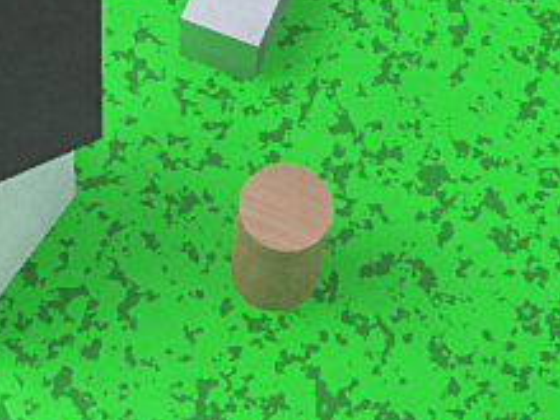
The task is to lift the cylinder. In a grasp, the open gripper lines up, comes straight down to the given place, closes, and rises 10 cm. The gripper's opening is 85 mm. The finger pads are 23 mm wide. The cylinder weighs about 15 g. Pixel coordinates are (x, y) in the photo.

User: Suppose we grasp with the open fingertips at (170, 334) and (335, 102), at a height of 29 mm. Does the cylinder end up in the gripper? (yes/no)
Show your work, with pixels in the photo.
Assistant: Way in: clear.
The fingers overlap it by 19 mm from their tips.
Width at the pads: 25 mm
Once gripped, the pads press on it head-on.
Weight: about 15 g
Center of mass: (280, 239), 6 mm horizontally from the middle of where it's gripped
The pads can hold that.
Answer: yes
